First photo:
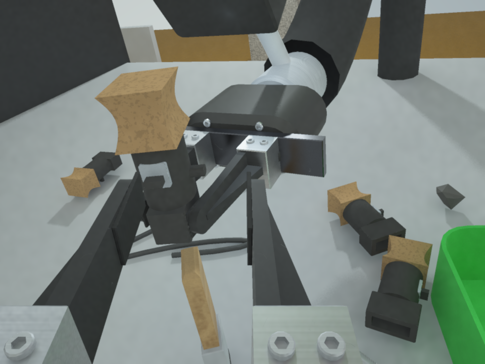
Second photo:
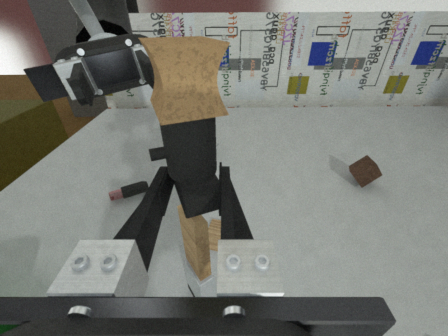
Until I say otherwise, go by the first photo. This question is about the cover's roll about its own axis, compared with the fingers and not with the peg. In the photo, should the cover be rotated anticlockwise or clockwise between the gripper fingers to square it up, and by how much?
It should be rotated 22° clockwise between the fingers.
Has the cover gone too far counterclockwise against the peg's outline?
No
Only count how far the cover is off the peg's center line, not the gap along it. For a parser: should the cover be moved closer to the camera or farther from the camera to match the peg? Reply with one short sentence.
It should be moved closer to the camera.
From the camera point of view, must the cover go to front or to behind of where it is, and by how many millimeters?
To front, 7 mm
